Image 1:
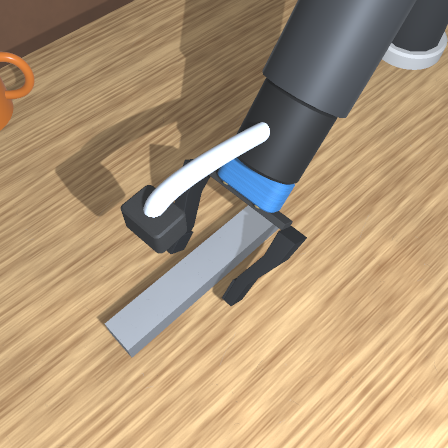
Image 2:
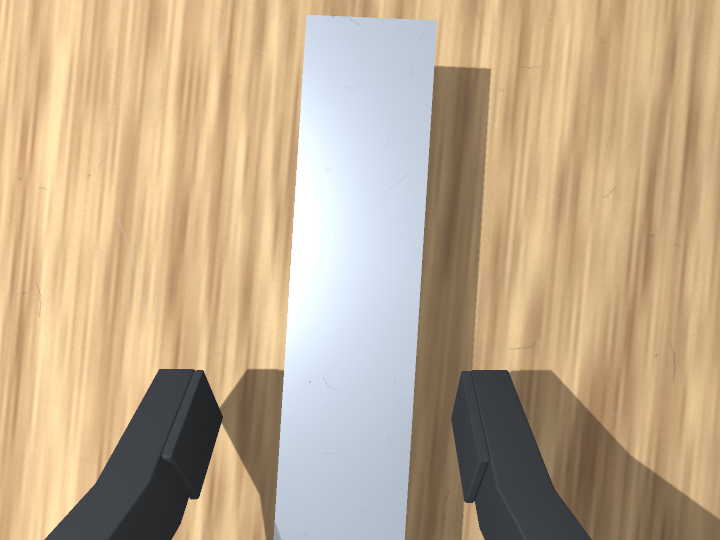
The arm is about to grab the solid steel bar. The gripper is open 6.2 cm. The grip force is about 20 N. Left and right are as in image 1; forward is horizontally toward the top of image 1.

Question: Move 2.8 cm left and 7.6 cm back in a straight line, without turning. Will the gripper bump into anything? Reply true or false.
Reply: true
